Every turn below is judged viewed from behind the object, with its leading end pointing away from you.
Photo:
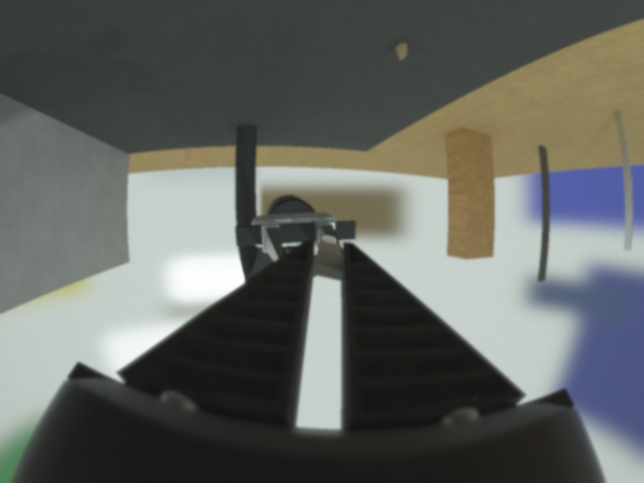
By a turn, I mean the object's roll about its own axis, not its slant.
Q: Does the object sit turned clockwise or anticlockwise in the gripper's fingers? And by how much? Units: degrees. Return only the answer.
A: clockwise, 11°
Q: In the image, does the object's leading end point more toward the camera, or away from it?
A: away
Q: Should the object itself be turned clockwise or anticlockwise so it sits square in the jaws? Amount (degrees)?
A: anticlockwise, 11°
